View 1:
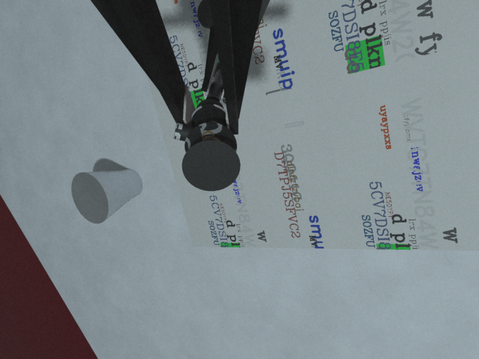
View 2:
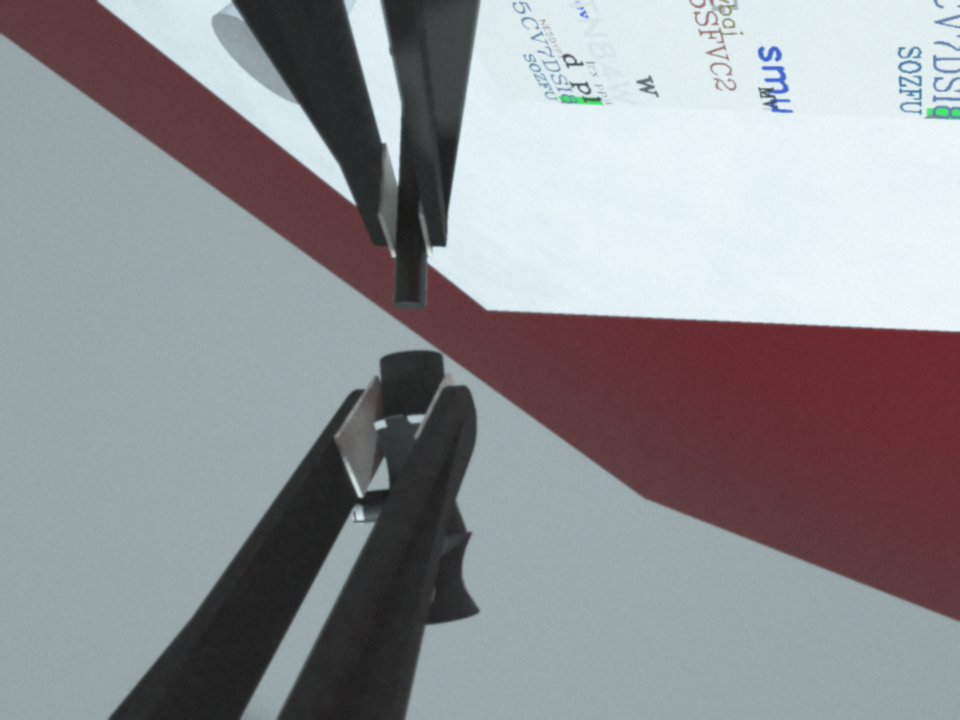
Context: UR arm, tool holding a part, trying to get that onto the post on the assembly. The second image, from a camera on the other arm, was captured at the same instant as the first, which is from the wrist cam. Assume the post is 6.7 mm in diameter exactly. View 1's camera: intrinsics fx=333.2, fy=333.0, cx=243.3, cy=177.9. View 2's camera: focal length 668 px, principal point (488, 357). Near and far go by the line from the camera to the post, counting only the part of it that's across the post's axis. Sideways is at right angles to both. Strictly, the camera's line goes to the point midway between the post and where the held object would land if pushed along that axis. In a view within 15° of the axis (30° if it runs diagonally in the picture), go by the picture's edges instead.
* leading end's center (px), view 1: (210, 112)
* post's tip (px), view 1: (212, 101)
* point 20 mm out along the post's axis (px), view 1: (207, 116)
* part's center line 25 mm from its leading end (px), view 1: (210, 134)
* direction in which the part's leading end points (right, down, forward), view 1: [-0.09, -0.52, 0.85]
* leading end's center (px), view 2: (411, 357)
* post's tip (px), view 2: (409, 305)
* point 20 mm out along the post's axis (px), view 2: (406, 403)
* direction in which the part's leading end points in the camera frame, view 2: [-0.10, -0.97, 0.20]
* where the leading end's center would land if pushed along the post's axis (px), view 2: (413, 307)
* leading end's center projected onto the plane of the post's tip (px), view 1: (212, 104)

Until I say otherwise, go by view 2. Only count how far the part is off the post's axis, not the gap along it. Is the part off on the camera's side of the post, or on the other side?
the other side

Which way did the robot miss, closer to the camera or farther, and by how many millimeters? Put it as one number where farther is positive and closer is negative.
+1.5 mm

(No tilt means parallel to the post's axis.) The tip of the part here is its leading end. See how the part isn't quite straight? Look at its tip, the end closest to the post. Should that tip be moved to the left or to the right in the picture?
Right

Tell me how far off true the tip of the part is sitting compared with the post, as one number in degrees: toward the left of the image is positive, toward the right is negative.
6°

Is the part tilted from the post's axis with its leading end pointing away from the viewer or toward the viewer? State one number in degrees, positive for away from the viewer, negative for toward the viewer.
+3

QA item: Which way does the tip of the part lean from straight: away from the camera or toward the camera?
The tip leans 3° away from the camera.

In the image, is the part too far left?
No
